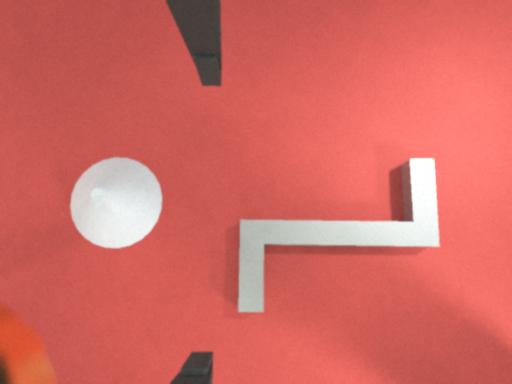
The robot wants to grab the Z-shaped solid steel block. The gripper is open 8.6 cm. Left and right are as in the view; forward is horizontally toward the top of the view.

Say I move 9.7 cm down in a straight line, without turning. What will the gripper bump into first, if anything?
Nothing
